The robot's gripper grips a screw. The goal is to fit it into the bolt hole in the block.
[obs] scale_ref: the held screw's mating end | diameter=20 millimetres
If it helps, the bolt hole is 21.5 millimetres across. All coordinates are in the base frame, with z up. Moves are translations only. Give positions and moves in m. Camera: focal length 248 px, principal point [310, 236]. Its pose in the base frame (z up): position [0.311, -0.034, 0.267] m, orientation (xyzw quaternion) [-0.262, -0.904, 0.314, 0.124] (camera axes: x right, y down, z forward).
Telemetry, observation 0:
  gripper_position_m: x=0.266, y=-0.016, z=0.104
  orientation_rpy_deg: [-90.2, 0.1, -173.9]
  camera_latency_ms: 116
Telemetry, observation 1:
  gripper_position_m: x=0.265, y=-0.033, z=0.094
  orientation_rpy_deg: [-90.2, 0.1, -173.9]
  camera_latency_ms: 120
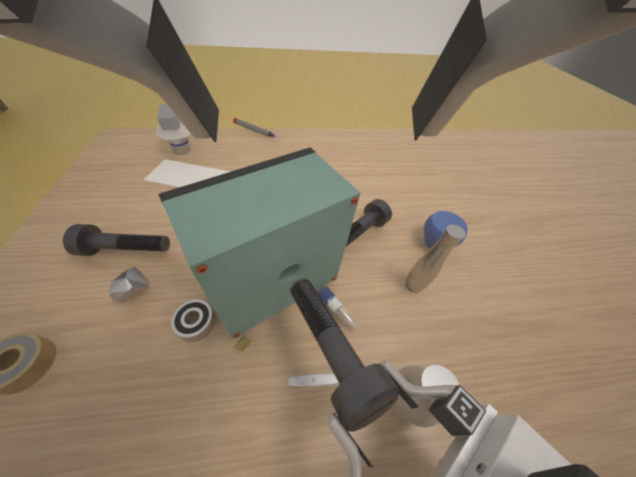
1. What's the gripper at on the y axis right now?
-0.033
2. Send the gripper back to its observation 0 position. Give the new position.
x=0.266, y=-0.016, z=0.104
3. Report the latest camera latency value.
120 ms
